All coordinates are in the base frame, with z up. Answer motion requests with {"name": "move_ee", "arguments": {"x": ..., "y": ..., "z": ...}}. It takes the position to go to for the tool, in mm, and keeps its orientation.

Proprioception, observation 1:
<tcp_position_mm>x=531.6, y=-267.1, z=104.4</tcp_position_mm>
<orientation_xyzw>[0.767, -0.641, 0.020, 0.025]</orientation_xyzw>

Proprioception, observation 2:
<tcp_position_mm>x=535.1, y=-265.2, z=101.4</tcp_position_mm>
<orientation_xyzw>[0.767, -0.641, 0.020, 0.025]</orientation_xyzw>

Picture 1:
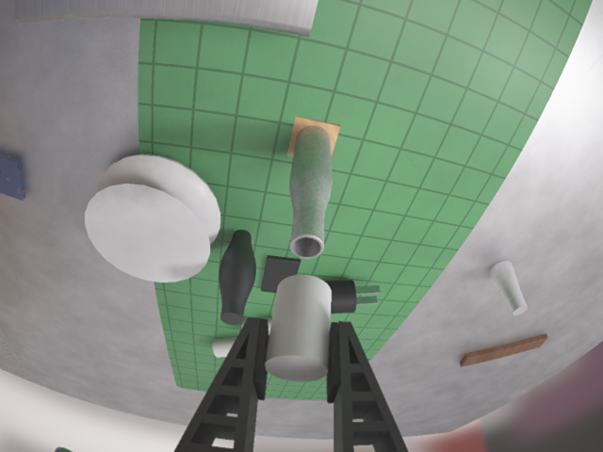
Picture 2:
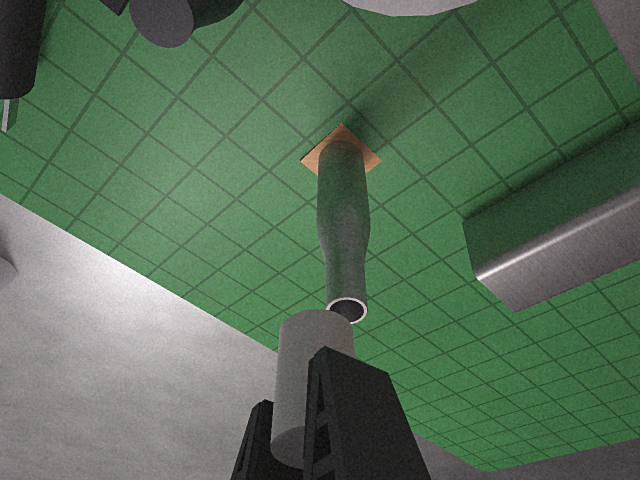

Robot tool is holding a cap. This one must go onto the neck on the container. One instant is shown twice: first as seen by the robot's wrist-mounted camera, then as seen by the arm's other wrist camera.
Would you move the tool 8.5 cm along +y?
{"name": "move_ee", "arguments": {"x": 535.1, "y": -180.2, "z": 101.4}}
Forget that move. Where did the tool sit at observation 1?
x=531.6, y=-267.1, z=104.4
